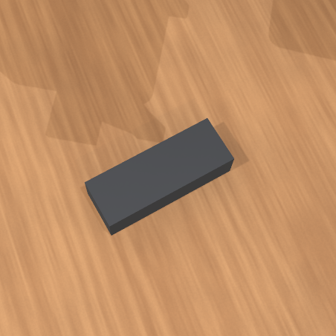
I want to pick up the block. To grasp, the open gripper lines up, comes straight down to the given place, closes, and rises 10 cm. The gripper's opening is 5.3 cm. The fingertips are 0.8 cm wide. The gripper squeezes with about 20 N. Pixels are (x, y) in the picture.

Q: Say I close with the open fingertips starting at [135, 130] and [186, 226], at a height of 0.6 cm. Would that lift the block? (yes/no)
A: yes
